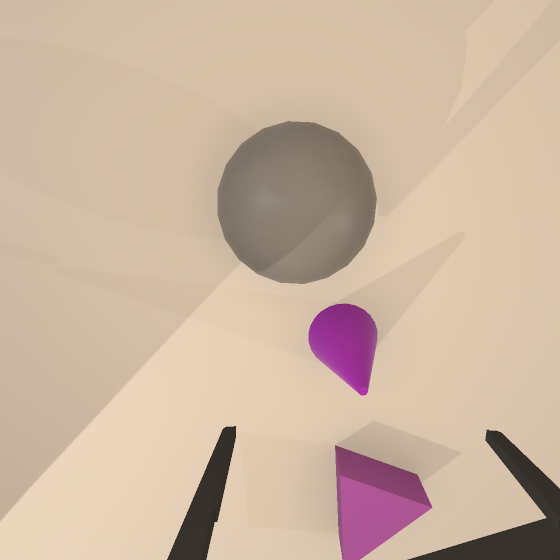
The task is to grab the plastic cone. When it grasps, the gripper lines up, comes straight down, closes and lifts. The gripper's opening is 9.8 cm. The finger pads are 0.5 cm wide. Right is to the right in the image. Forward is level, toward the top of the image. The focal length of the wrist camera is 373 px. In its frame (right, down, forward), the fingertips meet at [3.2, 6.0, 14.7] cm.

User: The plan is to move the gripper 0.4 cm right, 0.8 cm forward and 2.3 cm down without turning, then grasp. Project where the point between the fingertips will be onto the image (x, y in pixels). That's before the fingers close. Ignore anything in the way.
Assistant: [359, 384]

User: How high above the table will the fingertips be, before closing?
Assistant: 6.0 cm

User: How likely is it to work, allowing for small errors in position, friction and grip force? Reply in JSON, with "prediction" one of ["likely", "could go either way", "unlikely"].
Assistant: {"prediction": "could go either way"}

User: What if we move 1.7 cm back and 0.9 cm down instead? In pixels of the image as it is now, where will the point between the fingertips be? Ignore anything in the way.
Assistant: [353, 454]

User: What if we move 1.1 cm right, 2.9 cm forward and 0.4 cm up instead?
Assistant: [397, 369]

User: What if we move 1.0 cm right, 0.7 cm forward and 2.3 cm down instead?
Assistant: [373, 387]
